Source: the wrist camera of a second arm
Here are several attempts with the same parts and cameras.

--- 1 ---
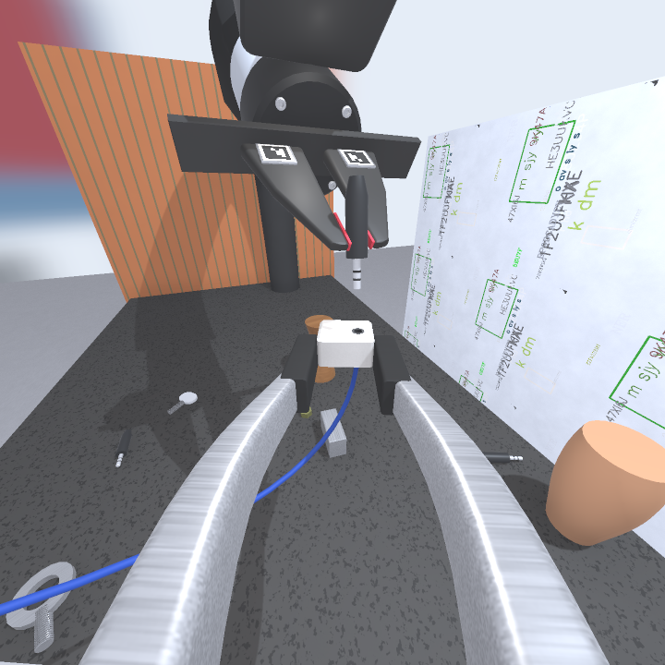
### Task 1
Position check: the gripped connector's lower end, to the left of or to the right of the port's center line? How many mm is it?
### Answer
left, 1 mm
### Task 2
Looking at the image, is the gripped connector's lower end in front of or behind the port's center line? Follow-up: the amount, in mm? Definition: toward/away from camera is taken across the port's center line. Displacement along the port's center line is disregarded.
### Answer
in front, 1 mm
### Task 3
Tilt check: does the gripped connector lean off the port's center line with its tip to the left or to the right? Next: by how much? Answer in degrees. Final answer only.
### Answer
right, 2.1 degrees
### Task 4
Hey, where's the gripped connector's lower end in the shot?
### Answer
(356, 289)
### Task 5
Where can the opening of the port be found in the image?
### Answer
(358, 331)

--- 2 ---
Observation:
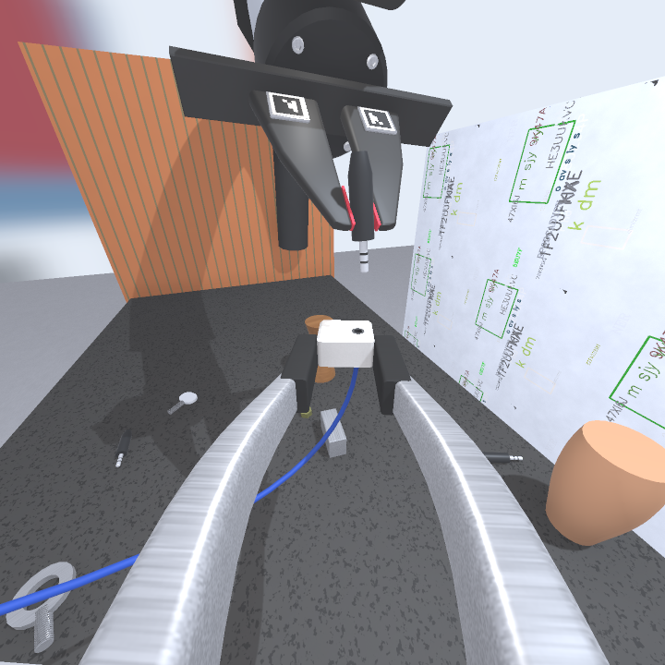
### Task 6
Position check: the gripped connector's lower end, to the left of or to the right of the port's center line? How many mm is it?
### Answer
right, 2 mm
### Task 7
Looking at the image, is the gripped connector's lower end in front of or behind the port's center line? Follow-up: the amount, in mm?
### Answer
behind, 1 mm
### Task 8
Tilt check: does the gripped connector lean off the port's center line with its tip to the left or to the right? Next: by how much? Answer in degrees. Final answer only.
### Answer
right, 5.1 degrees
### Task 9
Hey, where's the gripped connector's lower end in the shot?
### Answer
(364, 272)
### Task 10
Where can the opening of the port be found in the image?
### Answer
(358, 331)

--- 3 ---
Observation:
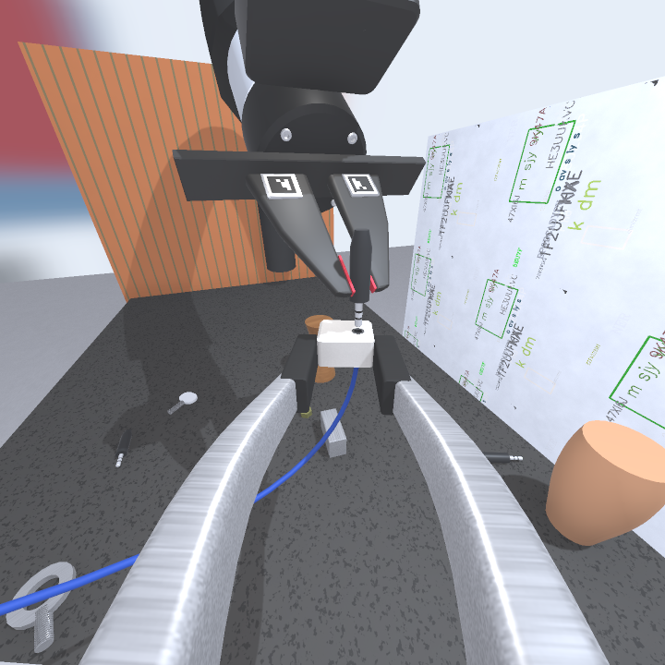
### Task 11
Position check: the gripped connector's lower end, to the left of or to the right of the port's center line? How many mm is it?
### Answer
0 mm
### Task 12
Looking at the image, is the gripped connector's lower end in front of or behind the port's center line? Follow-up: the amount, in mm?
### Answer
0 mm
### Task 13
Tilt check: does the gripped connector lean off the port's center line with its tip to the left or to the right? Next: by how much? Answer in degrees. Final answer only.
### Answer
0.0 degrees
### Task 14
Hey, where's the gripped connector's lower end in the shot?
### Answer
(358, 326)
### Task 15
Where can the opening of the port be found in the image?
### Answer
(358, 331)

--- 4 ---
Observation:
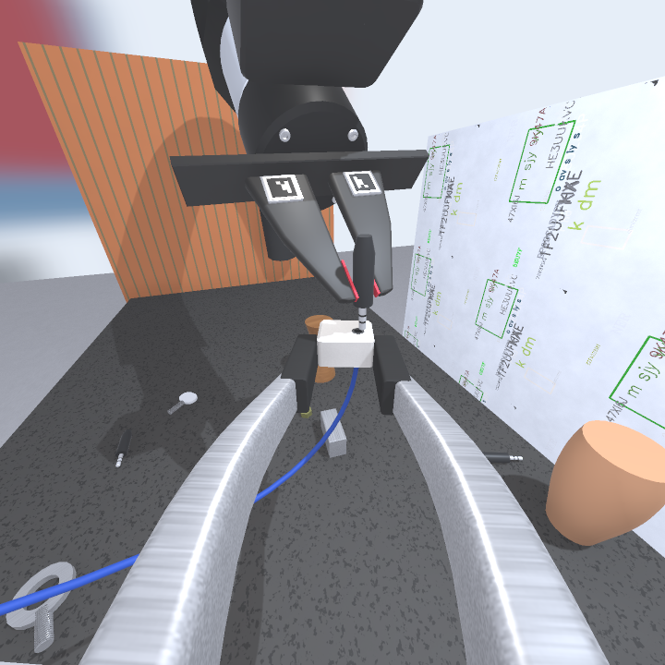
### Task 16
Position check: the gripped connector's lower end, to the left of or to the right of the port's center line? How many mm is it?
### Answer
right, 2 mm
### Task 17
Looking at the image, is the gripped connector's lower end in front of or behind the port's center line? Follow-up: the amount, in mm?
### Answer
behind, 1 mm
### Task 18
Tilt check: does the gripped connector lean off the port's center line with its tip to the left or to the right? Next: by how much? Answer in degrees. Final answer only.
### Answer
right, 1.0 degrees
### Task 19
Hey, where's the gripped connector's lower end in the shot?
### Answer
(362, 329)
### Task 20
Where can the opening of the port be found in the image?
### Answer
(358, 331)

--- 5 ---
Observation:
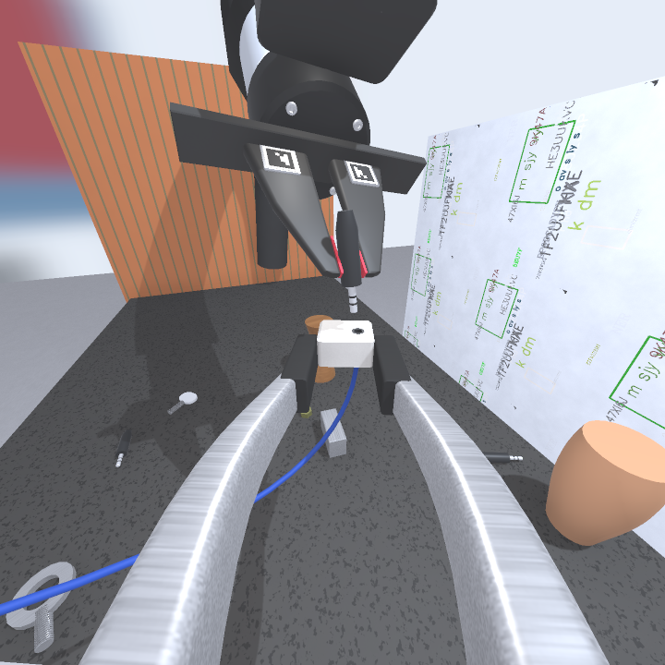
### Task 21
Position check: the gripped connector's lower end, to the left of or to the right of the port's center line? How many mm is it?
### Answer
left, 2 mm
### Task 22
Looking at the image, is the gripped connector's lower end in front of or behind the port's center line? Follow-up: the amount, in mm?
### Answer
0 mm
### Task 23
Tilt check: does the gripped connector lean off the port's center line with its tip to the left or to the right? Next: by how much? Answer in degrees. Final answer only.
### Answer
right, 6.0 degrees
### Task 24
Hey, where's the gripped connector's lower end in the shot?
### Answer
(353, 312)
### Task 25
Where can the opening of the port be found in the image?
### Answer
(358, 331)

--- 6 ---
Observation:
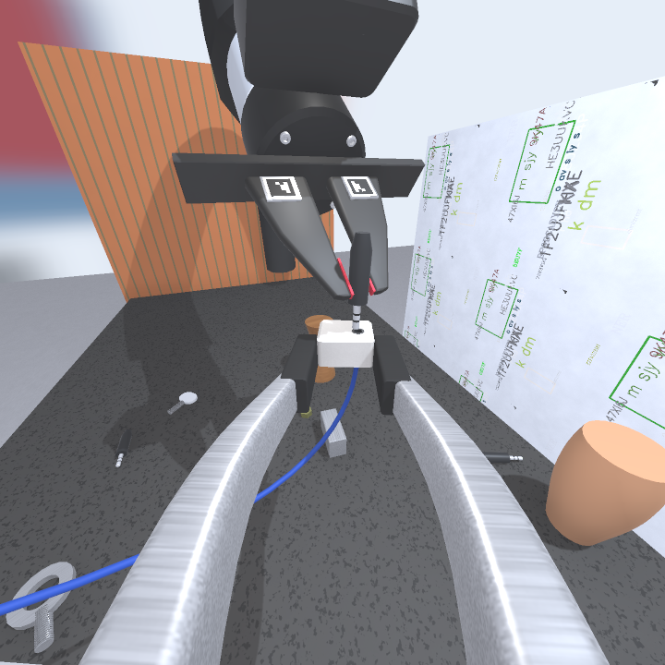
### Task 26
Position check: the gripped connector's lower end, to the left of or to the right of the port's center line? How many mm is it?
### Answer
left, 1 mm
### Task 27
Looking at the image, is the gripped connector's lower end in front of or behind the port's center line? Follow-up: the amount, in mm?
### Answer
in front, 1 mm
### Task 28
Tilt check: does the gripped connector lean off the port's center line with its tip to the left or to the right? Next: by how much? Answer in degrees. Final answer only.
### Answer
left, 2.2 degrees
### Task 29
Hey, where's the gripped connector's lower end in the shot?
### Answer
(355, 328)
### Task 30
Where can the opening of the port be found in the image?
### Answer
(358, 331)

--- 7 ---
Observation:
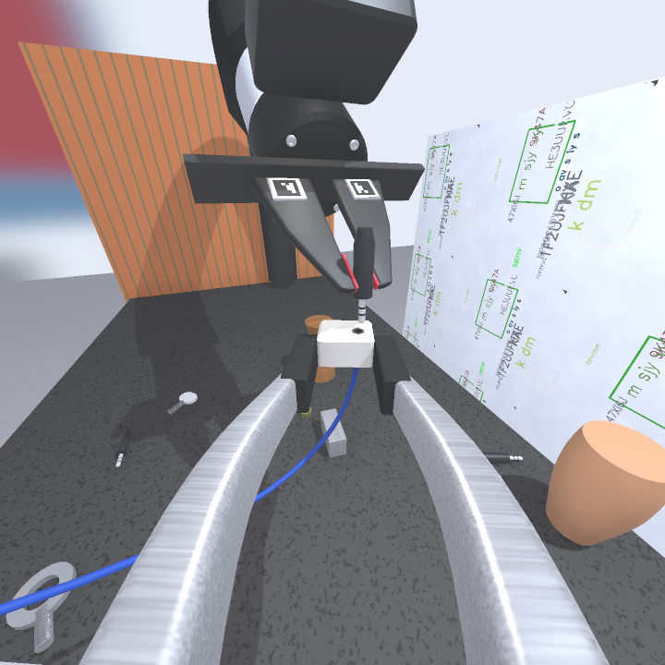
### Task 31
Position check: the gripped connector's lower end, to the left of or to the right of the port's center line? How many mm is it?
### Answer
right, 2 mm
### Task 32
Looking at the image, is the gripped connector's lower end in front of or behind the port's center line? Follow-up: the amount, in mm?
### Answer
behind, 3 mm
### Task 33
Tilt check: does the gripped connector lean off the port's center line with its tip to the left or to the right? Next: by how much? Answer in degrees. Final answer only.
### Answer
right, 0.4 degrees
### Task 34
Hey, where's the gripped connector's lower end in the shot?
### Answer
(361, 322)
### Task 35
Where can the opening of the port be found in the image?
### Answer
(358, 331)

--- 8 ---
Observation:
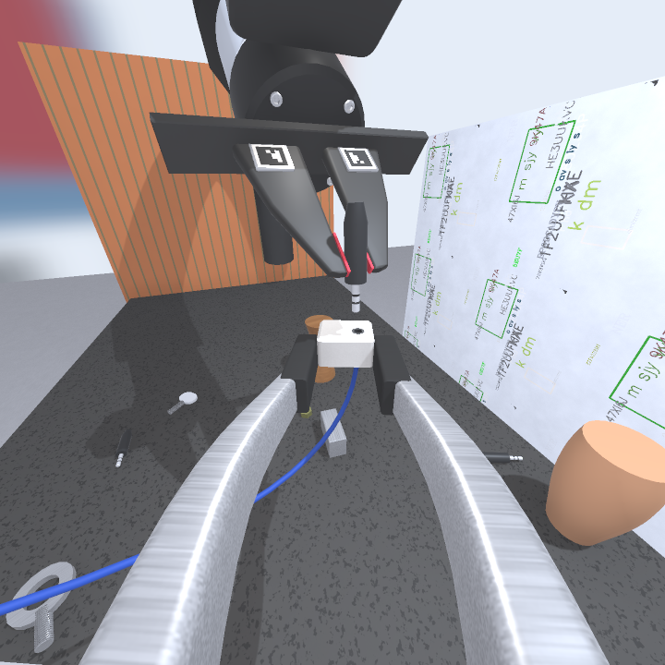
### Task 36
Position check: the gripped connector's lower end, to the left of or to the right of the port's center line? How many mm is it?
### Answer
left, 1 mm
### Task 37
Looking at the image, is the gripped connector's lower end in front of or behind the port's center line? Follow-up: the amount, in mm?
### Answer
in front, 6 mm
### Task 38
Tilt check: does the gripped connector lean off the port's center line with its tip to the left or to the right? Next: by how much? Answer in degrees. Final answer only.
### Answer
right, 1.6 degrees
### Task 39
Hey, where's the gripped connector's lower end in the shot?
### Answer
(355, 311)
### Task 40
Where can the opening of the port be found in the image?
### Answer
(358, 331)
